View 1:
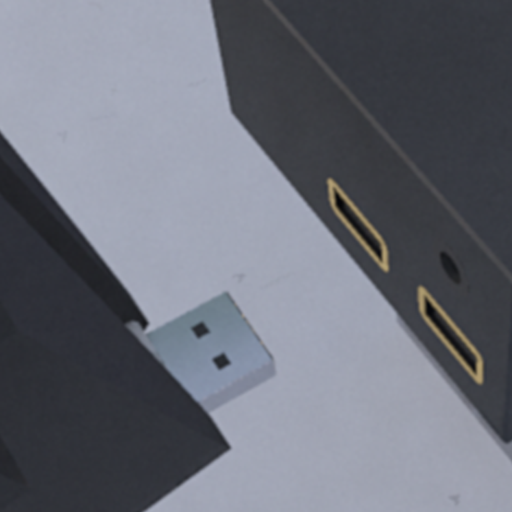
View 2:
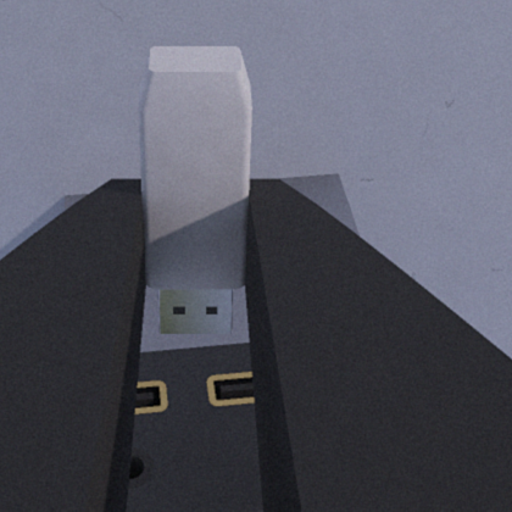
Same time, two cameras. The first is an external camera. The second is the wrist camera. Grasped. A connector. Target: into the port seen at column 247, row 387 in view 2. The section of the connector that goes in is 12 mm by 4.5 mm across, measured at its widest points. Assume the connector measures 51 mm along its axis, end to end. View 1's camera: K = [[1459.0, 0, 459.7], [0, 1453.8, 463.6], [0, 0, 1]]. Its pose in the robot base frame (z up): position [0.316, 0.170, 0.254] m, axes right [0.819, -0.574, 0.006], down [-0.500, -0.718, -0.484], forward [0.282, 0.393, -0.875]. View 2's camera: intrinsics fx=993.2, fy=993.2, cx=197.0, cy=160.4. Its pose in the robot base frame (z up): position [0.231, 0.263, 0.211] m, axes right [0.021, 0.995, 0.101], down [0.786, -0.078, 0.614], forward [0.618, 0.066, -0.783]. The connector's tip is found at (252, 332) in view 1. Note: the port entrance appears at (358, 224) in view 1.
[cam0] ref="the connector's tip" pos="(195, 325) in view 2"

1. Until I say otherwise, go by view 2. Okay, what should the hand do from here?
Swing the connector's tail end 2 degrees closer to the camera, pivoting on its tip. Twist it 6 degrees counterclockwise, as seen from its tail end. Shift the connector 9.0 mm right and 4.9 mm farther from the camera. Then push it straight in.
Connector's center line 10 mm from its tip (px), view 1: (183, 370)
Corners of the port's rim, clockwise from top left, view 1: (332, 185), (382, 243), (383, 264), (335, 206)
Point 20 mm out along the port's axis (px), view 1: (232, 292)
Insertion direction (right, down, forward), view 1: [0.82, -0.50, 0.28]
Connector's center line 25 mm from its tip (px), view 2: (195, 208)
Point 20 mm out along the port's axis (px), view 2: (248, 312)
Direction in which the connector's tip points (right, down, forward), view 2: [0.00, 0.81, 0.59]
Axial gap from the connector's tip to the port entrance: 22.1 mm
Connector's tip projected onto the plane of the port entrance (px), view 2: (198, 409)
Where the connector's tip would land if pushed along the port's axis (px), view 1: (395, 253)
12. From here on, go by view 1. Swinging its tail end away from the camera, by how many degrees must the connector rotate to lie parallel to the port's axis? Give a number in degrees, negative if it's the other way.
-3
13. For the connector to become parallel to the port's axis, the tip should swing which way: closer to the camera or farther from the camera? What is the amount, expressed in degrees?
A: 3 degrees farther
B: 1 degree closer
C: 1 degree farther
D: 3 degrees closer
A
